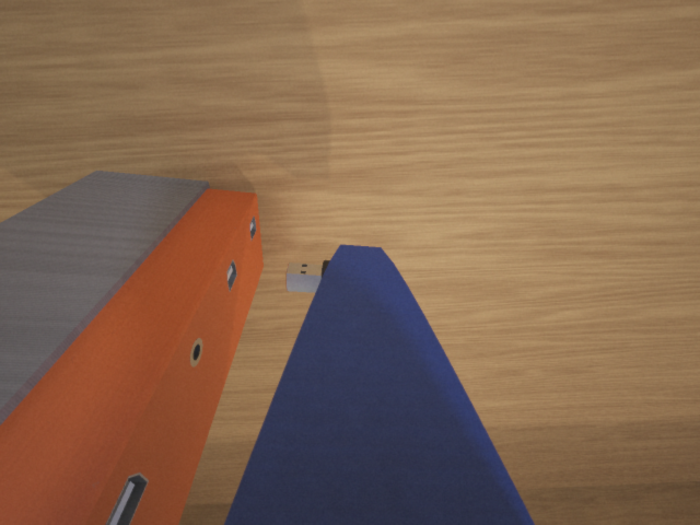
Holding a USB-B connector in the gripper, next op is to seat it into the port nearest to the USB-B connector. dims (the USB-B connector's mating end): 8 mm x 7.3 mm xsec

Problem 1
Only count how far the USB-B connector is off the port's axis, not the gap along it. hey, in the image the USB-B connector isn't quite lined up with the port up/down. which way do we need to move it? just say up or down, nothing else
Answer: down
